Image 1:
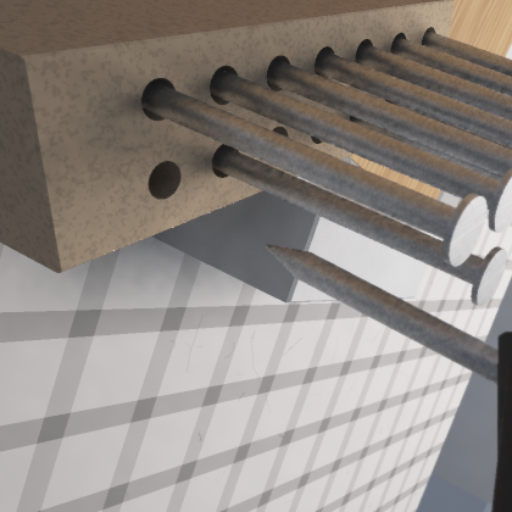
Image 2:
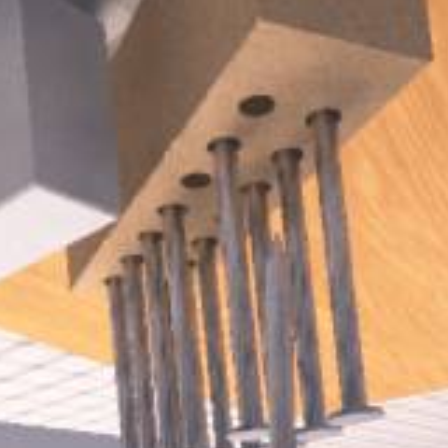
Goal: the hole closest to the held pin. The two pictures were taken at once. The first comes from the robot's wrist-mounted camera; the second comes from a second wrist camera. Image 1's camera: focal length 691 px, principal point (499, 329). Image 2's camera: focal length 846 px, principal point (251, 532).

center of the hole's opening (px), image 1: (165, 180)
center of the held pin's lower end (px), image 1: (267, 246)
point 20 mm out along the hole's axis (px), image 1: (273, 230)
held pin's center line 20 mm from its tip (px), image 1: (391, 311)
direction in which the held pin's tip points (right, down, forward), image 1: [-0.87, -0.45, 0.19]
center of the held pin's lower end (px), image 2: (276, 233)
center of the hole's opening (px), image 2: (256, 106)
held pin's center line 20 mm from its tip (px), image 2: (280, 365)
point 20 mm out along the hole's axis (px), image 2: (269, 232)
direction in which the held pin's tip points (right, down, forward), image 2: [-0.02, -1.00, 0.08]
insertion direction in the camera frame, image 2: [-0.10, -0.99, 0.07]
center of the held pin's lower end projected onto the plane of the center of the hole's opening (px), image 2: (262, 94)
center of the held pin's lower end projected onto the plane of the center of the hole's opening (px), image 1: (148, 189)

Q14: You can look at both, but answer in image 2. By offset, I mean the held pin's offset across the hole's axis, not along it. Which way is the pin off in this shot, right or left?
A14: It's off to the right.

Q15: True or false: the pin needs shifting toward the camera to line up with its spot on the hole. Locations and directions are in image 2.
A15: False

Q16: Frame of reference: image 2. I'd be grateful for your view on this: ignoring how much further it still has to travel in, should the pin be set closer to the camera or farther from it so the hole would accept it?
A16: farther

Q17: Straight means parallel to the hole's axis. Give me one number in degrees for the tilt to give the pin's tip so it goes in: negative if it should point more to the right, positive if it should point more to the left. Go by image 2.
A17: +4°

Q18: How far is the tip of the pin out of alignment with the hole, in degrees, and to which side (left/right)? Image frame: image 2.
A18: 4 degrees, right

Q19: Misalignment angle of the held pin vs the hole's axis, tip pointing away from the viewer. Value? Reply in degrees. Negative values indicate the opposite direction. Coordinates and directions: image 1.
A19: -4
